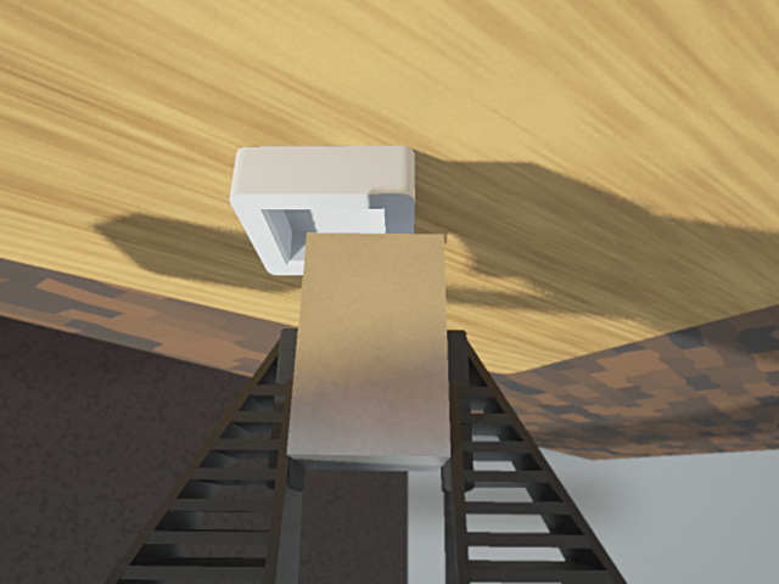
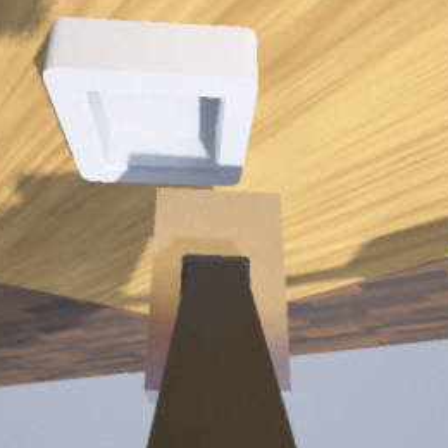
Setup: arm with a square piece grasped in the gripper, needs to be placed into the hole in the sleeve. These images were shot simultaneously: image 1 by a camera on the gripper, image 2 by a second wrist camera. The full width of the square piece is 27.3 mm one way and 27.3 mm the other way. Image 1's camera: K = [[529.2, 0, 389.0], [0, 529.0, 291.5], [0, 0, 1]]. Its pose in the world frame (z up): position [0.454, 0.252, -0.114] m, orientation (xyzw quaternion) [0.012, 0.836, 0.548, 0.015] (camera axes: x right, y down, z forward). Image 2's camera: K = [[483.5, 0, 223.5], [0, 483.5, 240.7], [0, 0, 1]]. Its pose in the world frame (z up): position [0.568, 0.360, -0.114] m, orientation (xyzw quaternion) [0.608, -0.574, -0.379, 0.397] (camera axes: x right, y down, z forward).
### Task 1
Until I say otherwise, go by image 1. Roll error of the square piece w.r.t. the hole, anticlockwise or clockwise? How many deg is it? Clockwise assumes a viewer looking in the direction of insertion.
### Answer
1.4° clockwise
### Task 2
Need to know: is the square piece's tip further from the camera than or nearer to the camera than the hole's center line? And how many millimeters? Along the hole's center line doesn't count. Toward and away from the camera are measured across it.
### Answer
15.5 mm nearer
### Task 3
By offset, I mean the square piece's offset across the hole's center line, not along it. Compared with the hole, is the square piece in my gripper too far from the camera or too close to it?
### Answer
It's too close to the camera.
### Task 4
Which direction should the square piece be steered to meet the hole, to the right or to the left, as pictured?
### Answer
It should be steered to the left.
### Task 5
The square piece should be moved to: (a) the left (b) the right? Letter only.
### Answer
a
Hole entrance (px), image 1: (331, 240)
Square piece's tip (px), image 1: (376, 264)
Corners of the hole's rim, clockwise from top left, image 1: (265, 211), (383, 211), (387, 264), (289, 264)
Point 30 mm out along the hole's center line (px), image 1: (324, 352)
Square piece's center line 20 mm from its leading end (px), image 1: (374, 350)
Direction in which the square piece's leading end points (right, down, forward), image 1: [0.02, -0.92, 0.40]
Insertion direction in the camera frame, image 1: [0.01, -0.92, 0.40]
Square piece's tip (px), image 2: (215, 217)
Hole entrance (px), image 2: (157, 137)
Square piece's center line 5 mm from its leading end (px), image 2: (214, 236)
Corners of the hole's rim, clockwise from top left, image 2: (84, 94), (220, 100), (214, 171), (106, 167)
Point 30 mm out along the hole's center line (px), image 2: (148, 258)
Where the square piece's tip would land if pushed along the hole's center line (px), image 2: (215, 169)
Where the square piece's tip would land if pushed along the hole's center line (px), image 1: (378, 210)
